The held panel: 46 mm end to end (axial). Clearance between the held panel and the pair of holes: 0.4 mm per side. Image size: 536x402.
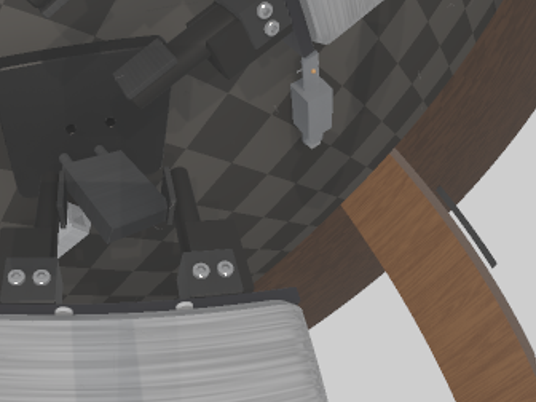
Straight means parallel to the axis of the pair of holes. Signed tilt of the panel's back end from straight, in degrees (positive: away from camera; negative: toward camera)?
+5.6°
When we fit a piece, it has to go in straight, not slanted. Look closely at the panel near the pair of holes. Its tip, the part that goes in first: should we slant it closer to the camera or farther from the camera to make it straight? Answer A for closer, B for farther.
B
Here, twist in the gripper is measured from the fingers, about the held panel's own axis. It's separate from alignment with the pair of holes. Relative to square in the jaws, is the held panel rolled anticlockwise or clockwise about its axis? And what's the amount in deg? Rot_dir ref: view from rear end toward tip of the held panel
14.9° clockwise
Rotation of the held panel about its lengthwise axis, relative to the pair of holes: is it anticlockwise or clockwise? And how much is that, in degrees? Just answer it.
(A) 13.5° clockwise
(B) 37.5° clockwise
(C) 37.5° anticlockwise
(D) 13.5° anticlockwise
A
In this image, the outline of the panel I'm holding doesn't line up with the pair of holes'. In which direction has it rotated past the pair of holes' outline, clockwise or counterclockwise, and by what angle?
Clockwise, 13.5°.
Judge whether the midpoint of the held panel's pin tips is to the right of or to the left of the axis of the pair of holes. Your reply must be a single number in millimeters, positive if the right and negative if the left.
-8.0
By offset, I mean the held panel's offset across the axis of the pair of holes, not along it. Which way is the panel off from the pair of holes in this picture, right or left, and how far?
Left, 8.0 mm
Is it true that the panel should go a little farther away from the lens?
No
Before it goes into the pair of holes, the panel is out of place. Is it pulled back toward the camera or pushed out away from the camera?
Pushed out
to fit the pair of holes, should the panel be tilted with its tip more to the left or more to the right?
right
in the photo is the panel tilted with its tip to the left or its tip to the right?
left
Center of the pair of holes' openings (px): (90, 126)
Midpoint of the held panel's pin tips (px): (80, 151)
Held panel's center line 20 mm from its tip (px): (104, 181)
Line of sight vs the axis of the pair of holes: 40.5°
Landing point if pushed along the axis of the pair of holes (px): (76, 139)
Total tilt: 17.8°
